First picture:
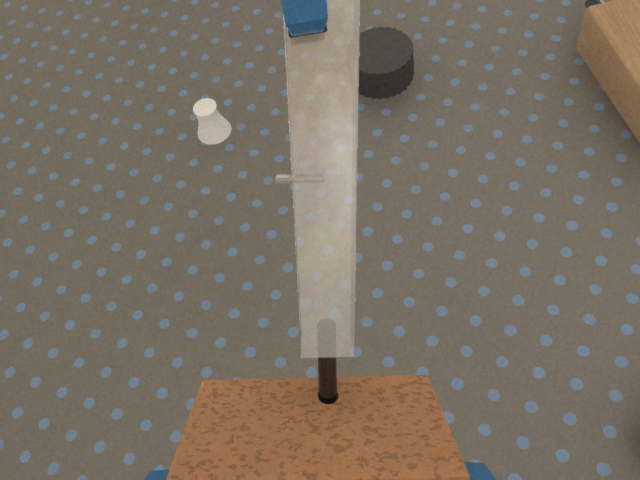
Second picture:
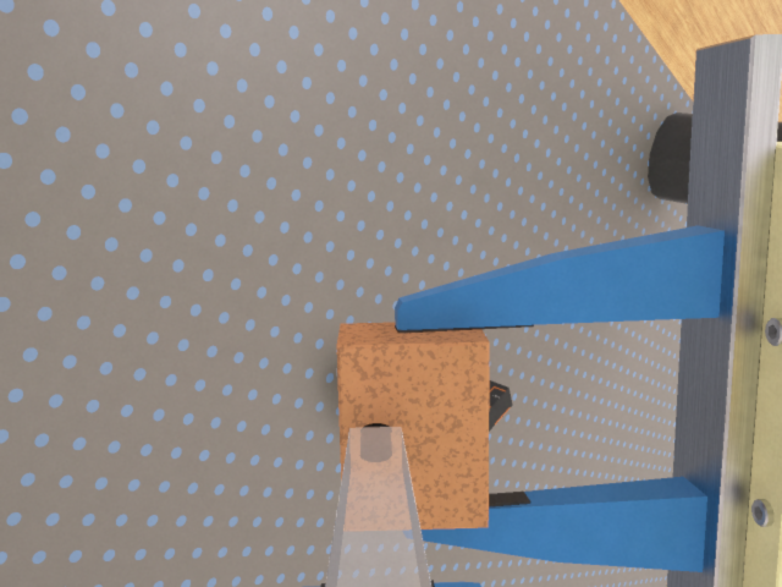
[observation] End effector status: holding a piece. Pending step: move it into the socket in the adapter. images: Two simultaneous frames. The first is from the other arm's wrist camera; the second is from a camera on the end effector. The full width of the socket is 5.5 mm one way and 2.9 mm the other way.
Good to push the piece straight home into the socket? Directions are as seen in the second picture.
Yes. It's lined up and straight, so push it straight in.
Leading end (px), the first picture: (327, 390)
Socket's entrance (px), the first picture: (328, 395)
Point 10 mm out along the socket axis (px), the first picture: (326, 328)
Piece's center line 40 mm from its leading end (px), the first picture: (322, 101)
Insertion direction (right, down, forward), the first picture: [0.02, 0.97, 0.23]
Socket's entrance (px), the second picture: (376, 431)
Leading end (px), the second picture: (375, 432)
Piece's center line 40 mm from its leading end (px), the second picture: (377, 550)
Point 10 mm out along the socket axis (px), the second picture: (376, 453)
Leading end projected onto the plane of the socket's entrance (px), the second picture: (375, 431)
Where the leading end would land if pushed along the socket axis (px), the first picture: (327, 394)
